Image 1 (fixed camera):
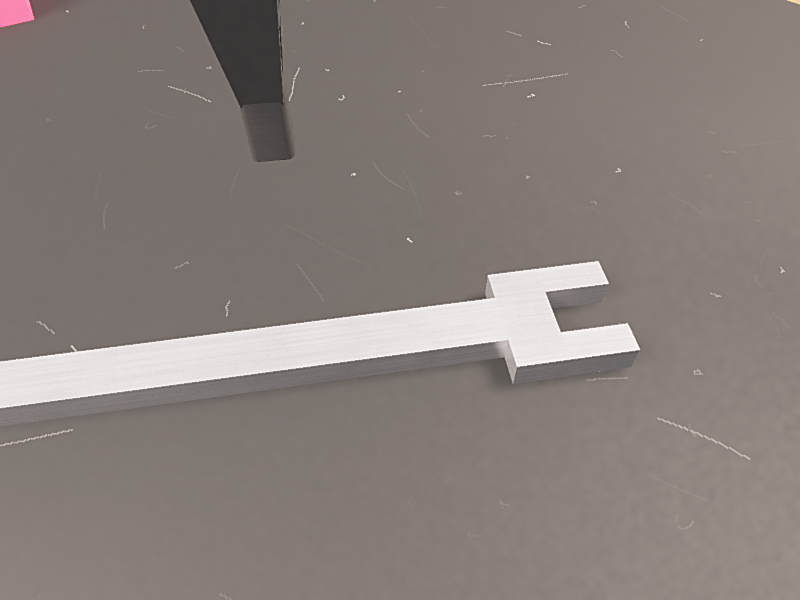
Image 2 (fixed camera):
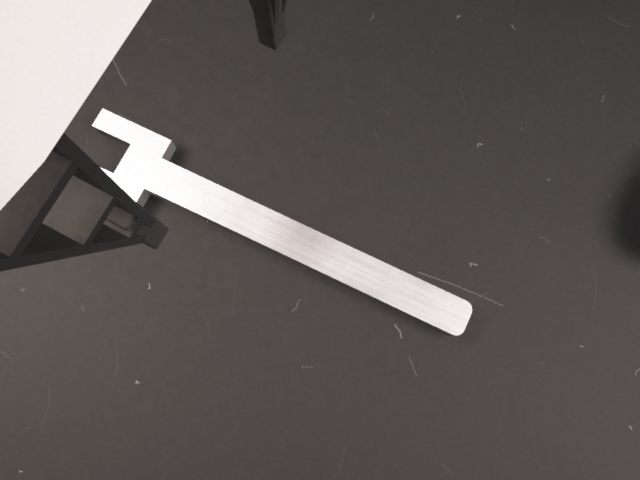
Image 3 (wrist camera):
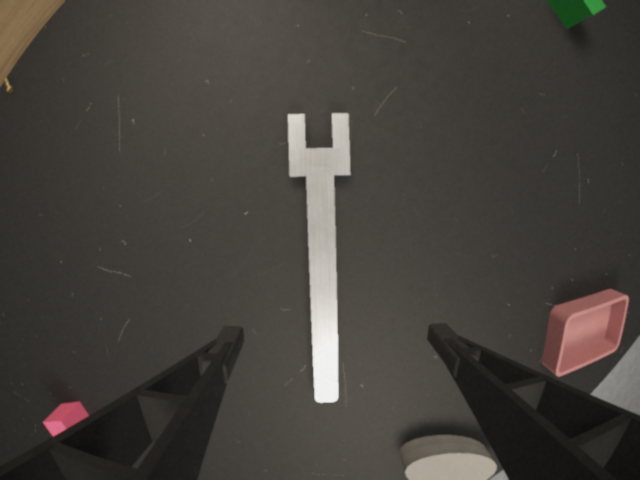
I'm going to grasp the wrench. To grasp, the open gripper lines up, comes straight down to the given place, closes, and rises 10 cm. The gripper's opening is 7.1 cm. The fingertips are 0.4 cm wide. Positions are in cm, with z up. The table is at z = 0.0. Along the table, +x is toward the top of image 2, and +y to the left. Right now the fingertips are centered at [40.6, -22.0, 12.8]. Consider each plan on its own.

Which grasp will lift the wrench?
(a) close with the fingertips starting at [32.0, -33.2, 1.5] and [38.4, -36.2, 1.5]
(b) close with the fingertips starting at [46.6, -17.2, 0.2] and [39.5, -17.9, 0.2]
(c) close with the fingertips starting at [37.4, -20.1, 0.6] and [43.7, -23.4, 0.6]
(c)

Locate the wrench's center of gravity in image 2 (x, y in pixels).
[252, 221]

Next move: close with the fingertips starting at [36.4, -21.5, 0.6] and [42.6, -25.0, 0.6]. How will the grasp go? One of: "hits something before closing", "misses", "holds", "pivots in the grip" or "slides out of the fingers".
holds

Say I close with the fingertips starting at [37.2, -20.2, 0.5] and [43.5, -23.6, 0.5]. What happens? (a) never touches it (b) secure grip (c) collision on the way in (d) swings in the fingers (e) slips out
b

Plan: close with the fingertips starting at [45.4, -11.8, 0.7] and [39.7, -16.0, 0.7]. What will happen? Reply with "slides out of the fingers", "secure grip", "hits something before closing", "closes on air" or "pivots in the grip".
pivots in the grip

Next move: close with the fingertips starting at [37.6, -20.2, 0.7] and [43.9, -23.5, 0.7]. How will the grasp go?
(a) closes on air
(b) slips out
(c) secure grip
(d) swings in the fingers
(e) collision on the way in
c
